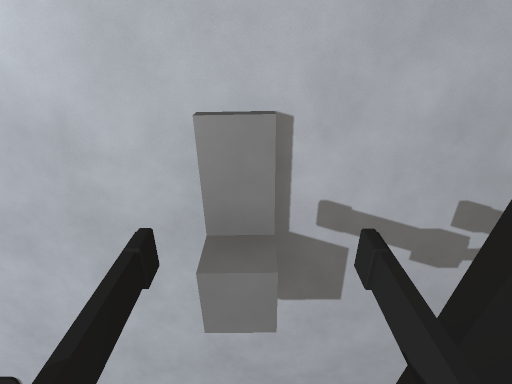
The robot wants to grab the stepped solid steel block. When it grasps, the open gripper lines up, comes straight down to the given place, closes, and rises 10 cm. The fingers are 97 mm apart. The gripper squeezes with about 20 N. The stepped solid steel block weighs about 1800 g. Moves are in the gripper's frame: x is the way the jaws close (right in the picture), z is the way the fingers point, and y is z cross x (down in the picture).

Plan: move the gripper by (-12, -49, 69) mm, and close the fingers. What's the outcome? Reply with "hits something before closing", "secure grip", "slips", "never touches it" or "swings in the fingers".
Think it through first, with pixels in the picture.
Open fingertips: (161, 116) and (315, 116)
Their height above the table: 19 mm
Way in: clear.
Between the pads: nothing. They close 7 mm short of it.
Answer: never touches it
